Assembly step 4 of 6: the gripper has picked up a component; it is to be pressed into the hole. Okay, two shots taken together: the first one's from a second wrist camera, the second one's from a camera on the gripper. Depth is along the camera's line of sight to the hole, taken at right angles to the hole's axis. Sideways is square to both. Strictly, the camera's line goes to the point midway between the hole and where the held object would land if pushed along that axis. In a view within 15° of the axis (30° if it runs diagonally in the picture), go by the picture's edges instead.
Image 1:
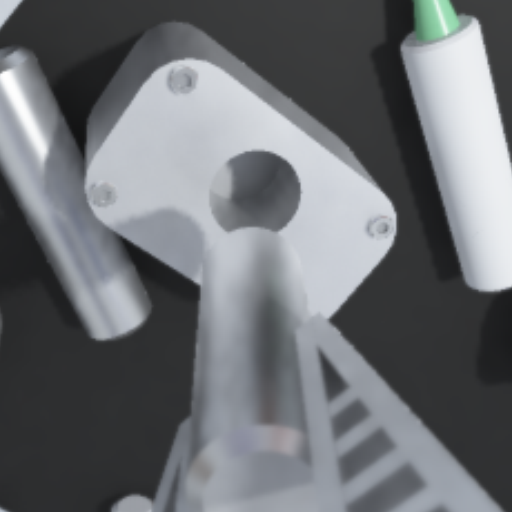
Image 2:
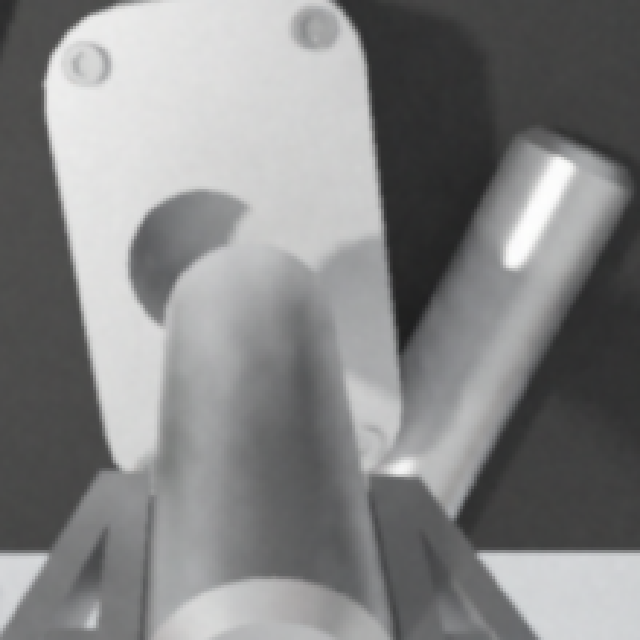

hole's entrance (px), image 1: (255, 196)
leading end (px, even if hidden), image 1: (251, 270)
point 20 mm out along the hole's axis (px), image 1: (272, 235)
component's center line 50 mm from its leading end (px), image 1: (259, 416)
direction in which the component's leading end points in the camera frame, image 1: [0.01, -0.48, 0.88]
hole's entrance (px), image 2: (203, 266)
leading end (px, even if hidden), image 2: (248, 316)
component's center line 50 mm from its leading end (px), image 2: (262, 563)
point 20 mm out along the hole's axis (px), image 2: (192, 305)
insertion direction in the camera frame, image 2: [0.06, -0.36, 0.93]
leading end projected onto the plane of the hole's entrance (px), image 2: (254, 265)
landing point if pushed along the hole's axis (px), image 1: (233, 218)
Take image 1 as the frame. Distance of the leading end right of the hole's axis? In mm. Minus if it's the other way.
-6
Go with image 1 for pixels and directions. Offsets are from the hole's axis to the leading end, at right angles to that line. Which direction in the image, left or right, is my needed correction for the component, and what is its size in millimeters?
Right, 6 mm
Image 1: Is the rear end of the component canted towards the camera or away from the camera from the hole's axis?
towards
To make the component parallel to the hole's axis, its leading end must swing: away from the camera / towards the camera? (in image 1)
towards
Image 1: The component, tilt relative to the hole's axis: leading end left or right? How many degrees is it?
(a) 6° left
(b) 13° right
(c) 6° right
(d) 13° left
c
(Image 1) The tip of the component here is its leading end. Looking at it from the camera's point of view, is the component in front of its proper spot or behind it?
behind
